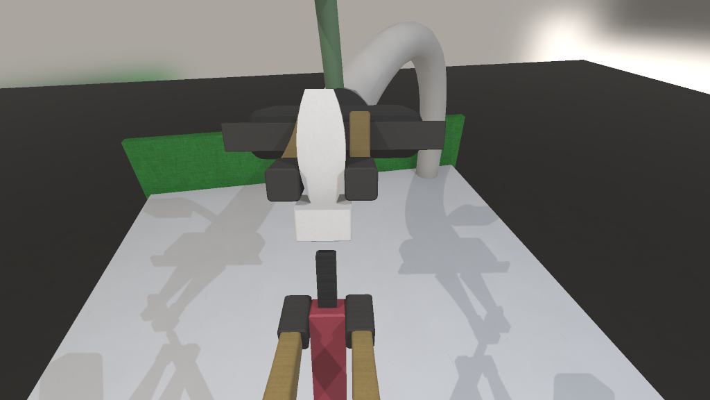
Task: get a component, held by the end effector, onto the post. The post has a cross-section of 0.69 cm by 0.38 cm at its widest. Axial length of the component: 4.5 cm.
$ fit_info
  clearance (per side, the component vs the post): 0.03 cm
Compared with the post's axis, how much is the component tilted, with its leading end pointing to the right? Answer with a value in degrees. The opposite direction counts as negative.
0
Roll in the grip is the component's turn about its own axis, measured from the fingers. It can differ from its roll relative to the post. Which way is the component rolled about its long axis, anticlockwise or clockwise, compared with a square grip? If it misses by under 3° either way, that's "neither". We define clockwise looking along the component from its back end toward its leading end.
neither
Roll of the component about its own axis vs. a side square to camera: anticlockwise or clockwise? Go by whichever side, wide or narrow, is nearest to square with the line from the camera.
Clockwise
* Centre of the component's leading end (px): (325, 231)
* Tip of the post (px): (325, 251)
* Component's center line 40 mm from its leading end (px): (320, 107)
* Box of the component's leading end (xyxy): [295, 222, 352, 242]
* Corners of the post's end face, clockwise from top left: (318, 250), (333, 249), (333, 252), (318, 252)
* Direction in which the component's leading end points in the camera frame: [0.01, 0.94, 0.34]
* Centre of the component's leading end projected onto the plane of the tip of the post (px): (326, 251)
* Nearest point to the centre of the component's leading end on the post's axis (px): (325, 231)
